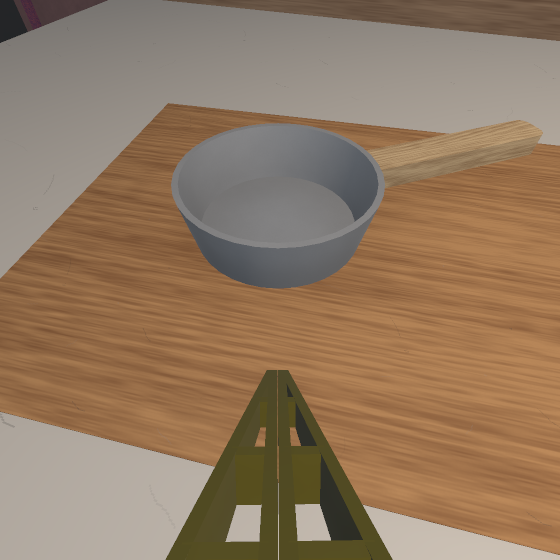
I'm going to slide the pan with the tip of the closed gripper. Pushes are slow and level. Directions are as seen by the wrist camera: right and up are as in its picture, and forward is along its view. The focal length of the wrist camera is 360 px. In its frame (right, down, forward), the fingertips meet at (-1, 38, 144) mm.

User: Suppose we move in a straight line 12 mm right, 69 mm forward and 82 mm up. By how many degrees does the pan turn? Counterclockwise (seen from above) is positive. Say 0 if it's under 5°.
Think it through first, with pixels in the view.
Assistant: The push goes from (277, 375) to (299, 206).
In the view, it goes mostly up.
The center of mass is at (297, 203).
The push's line passes through the center of mass.
Pushing up, through the center of mass, slides it with almost no turn.
Answer: 0

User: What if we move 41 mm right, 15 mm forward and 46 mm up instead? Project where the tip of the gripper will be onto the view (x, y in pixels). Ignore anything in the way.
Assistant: (370, 262)

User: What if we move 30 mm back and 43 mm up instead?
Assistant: (276, 264)

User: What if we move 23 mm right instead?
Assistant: (335, 374)

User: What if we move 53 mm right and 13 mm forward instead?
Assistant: (399, 367)
